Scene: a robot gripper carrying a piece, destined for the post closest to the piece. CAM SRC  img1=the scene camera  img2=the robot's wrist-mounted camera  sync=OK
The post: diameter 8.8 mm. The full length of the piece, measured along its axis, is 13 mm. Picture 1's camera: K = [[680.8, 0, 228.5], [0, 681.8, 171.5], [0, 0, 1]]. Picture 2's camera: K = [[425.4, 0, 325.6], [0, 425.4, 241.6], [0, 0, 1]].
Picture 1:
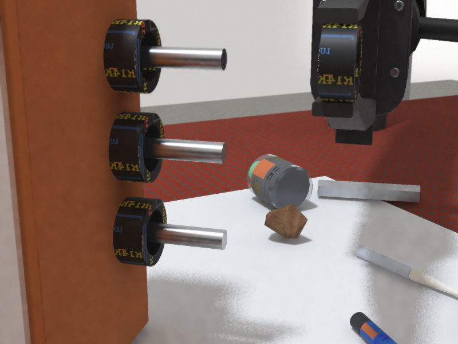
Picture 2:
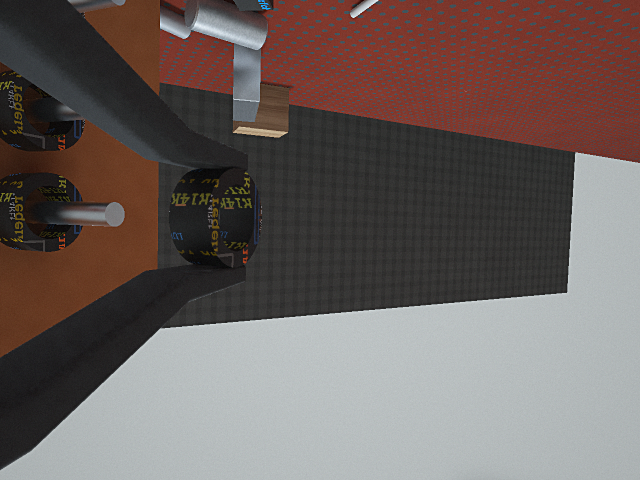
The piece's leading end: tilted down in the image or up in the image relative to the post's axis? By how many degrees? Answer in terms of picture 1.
0 degrees
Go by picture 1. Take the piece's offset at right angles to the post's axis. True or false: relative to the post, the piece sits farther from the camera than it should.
True
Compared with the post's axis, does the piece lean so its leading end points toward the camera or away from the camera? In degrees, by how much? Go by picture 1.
0 degrees
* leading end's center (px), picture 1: (323, 61)
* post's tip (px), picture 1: (224, 59)
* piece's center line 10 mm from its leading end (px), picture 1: (349, 62)
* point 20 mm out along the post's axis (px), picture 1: (272, 61)
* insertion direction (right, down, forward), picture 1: [-0.96, -0.07, 0.26]
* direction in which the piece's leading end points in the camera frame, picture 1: [-0.96, -0.07, 0.26]
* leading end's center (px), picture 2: (201, 217)
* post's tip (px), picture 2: (114, 214)
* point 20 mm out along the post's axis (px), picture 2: (159, 215)
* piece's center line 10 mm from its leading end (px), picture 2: (228, 217)
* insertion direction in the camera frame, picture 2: [-0.94, -0.04, 0.34]
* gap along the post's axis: 39.4 mm
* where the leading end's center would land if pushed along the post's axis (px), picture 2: (106, 214)
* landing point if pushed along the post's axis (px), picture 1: (226, 58)
